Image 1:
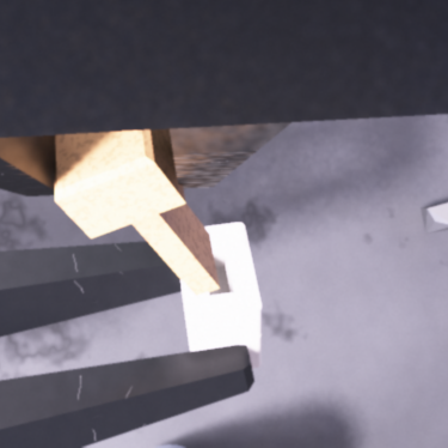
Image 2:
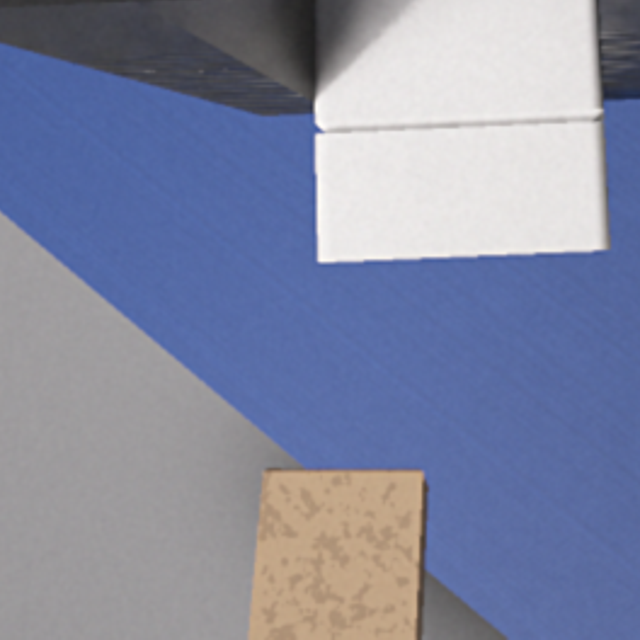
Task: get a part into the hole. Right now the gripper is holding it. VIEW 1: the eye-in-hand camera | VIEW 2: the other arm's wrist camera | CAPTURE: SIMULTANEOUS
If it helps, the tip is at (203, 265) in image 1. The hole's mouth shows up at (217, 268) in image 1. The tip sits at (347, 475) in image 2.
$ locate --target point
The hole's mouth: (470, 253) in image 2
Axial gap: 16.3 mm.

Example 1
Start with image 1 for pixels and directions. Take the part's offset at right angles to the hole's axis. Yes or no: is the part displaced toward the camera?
Yes

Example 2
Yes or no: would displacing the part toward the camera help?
No

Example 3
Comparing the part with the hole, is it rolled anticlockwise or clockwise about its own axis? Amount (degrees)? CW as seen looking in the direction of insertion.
clockwise, 0.2 deg

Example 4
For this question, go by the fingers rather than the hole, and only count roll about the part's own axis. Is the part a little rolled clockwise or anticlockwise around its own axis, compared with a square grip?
anticlockwise

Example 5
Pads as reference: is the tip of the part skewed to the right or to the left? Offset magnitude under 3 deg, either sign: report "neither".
right

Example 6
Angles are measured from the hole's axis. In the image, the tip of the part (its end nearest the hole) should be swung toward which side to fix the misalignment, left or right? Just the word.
left

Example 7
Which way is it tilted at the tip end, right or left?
right

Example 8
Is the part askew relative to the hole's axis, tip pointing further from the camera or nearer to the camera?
further
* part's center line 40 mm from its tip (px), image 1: (108, 149)
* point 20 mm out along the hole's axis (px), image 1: (214, 210)
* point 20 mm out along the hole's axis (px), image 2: (480, 513)
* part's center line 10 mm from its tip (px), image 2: (338, 613)
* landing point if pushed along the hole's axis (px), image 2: (342, 260)
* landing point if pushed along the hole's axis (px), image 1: (207, 311)

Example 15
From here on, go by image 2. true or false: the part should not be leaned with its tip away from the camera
true

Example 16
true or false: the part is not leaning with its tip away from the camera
false
